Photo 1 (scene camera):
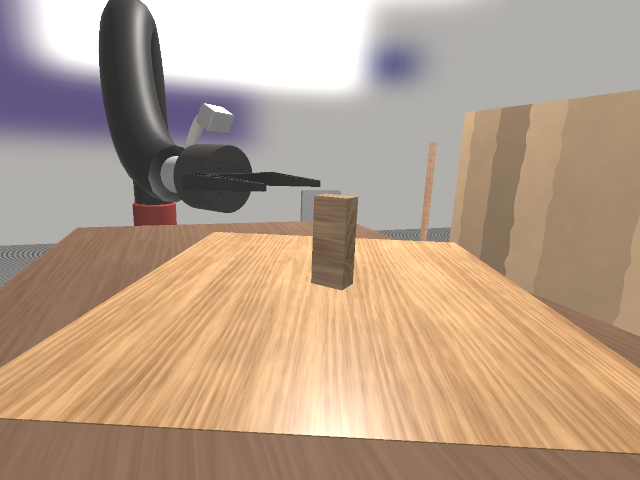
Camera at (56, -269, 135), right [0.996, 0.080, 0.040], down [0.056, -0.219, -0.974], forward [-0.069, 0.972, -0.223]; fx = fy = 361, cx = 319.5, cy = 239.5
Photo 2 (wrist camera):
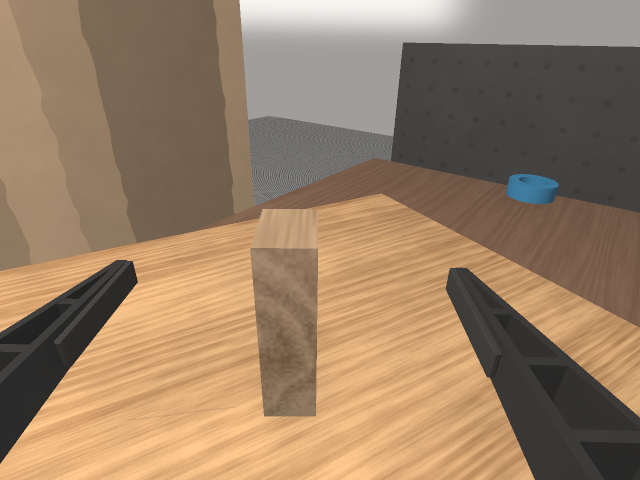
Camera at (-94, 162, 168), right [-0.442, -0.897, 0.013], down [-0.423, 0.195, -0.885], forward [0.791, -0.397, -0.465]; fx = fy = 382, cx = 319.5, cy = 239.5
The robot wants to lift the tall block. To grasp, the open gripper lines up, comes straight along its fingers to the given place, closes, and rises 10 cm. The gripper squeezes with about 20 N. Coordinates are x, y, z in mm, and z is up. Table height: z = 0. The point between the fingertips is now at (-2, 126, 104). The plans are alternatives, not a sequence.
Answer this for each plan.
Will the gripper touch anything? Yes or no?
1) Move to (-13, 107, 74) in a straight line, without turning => No
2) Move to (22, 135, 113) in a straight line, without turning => No
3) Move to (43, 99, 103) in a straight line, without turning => No
